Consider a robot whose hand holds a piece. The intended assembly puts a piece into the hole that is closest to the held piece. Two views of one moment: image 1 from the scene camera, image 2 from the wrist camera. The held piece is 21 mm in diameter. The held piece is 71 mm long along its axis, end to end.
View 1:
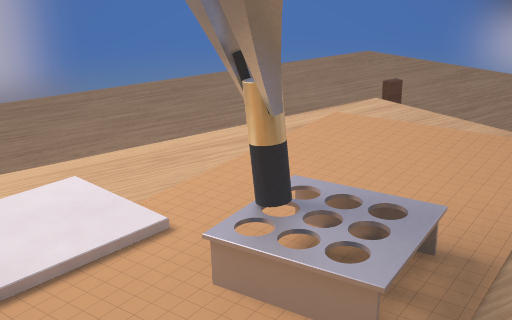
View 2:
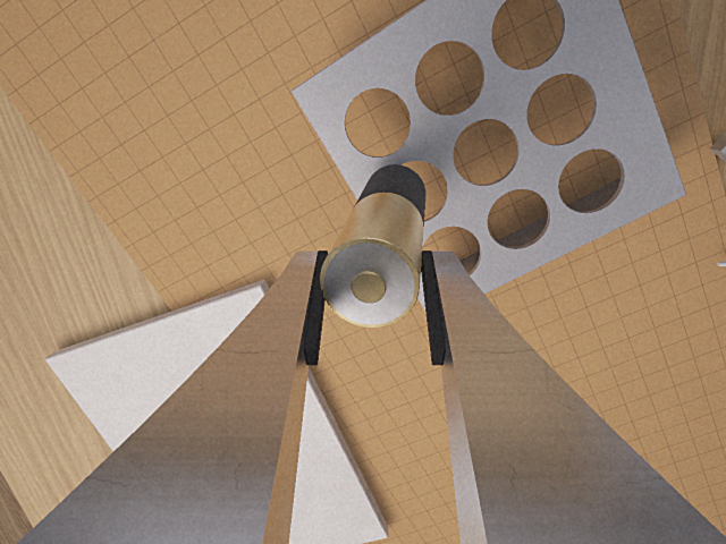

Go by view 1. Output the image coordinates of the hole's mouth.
x=280, y=208
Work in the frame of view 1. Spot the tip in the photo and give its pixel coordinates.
x=273, y=200
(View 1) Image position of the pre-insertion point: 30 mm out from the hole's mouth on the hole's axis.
x=279, y=157
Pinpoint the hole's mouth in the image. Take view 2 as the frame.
x=416, y=192
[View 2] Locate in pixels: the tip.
x=395, y=195
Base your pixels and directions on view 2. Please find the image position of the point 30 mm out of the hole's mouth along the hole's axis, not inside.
x=420, y=215
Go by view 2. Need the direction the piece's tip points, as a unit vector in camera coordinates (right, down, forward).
[0.12, -0.43, 0.89]
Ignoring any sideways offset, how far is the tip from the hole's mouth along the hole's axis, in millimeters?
2 mm
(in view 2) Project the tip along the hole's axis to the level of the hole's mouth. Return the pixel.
x=395, y=193
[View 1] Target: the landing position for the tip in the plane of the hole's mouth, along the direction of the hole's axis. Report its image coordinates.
x=273, y=203
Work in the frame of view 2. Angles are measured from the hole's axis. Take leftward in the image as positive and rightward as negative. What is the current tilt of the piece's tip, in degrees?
-5°
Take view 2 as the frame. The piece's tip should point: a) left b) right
a
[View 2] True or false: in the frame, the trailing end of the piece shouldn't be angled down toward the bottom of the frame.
True
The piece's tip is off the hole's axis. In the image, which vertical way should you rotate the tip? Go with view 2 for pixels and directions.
Down
